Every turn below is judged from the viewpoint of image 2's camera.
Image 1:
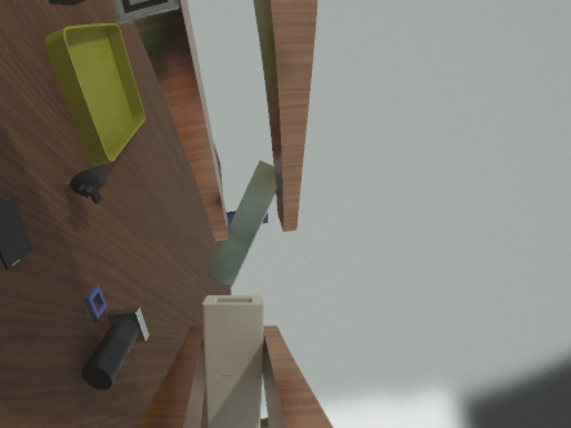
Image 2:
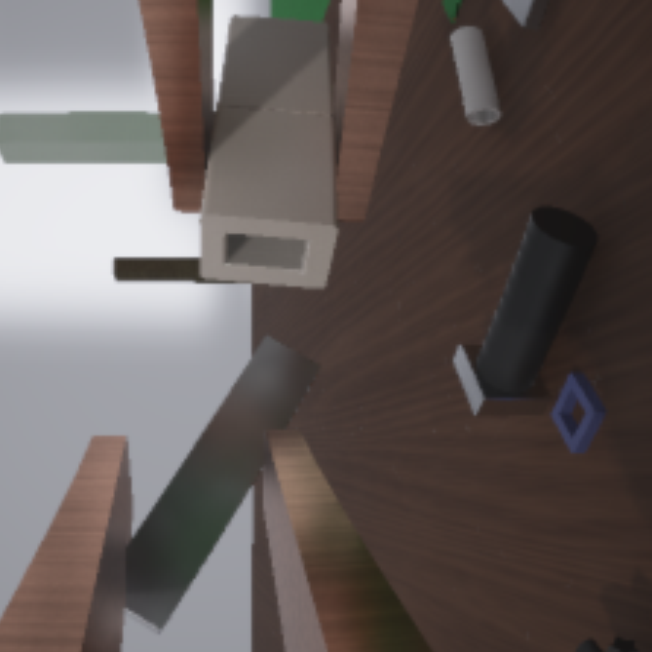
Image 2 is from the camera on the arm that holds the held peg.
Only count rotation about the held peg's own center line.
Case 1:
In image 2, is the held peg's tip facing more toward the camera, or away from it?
Away
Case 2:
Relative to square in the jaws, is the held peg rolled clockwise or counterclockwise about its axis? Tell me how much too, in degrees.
Clockwise, 7.0°
